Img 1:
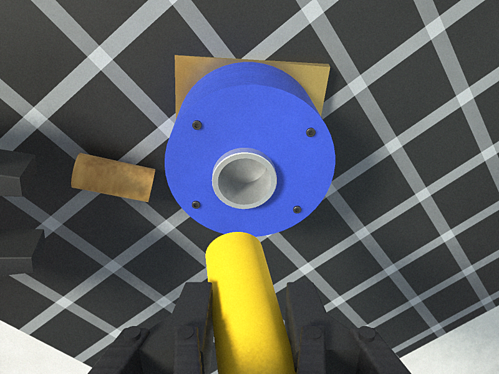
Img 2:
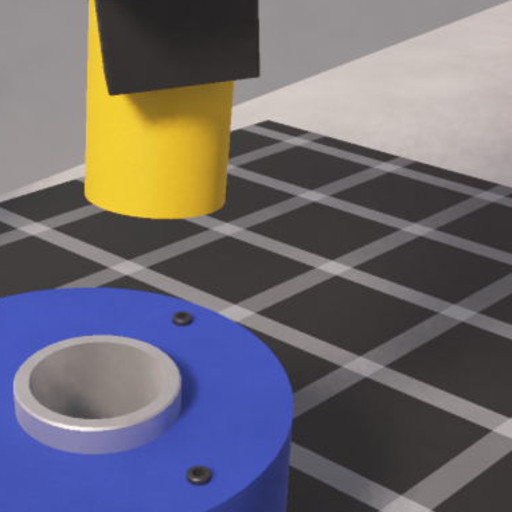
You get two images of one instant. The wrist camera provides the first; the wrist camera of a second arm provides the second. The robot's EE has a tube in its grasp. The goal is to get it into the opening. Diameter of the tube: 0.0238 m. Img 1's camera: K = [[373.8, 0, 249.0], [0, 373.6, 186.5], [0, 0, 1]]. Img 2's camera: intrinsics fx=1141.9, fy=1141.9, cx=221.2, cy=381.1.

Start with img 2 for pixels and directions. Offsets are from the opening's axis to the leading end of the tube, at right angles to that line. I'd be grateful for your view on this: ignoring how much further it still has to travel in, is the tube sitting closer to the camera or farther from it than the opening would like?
closer
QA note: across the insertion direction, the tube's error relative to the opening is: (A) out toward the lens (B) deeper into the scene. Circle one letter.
A
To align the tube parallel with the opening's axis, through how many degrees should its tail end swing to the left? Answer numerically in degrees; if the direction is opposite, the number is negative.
4
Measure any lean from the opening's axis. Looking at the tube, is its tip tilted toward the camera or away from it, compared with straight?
toward
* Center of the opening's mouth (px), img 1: (244, 182)
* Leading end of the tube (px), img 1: (234, 253)
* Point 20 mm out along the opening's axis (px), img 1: (245, 204)
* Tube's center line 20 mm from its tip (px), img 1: (241, 291)
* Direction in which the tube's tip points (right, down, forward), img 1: [-0.17, -0.56, 0.81]
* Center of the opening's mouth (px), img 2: (97, 378)
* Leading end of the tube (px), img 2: (155, 196)
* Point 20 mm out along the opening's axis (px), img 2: (93, 288)
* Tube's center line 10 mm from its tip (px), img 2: (158, 138)
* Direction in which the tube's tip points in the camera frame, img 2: [-0.07, 0.89, 0.44]
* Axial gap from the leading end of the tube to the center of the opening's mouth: 40 mm
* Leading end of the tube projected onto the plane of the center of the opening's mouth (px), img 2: (157, 390)
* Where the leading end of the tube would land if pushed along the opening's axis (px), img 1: (234, 201)
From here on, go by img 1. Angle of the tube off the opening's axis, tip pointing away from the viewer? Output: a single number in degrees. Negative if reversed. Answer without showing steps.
-4
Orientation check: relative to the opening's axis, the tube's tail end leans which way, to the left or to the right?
Right
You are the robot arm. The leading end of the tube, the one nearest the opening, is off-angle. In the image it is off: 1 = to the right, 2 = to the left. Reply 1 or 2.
2
